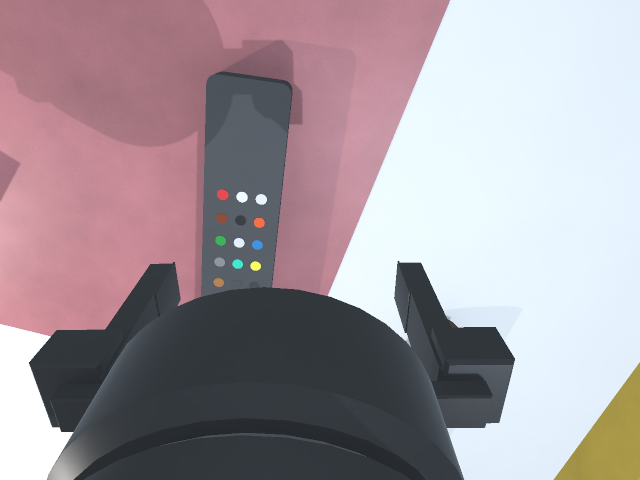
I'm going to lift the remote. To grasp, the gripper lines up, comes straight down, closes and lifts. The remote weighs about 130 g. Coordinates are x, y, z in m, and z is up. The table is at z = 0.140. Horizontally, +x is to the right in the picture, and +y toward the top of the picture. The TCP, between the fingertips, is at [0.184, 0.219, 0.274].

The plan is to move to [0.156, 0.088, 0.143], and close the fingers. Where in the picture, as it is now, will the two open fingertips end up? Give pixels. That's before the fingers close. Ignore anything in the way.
[212, 339] and [318, 338]

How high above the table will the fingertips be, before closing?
0.003 m

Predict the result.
The fingers miss it, and close on air.

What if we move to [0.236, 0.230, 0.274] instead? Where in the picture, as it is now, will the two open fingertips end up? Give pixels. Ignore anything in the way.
[314, 254] and [536, 253]

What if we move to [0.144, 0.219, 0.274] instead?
[72, 281] and [291, 280]

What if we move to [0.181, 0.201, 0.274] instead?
[177, 319] and [385, 318]

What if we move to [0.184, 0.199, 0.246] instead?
[201, 287] and [382, 286]
